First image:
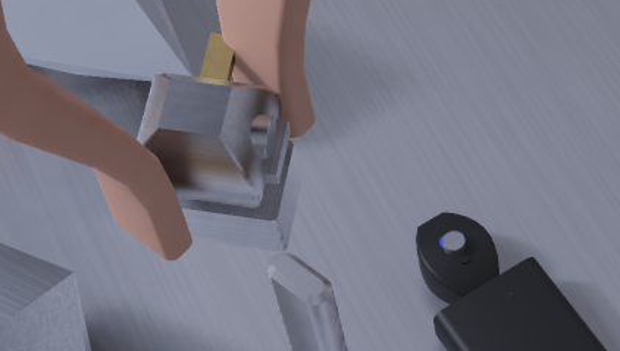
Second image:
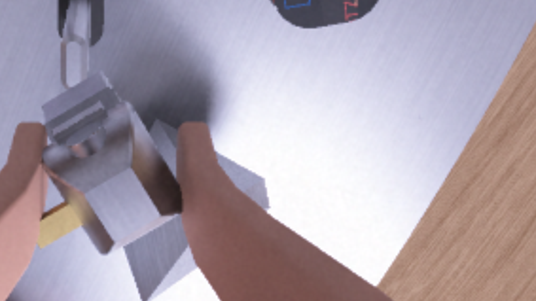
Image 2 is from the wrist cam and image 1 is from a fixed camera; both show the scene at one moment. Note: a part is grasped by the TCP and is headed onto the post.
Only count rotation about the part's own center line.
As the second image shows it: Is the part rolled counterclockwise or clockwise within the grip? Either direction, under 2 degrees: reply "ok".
counterclockwise
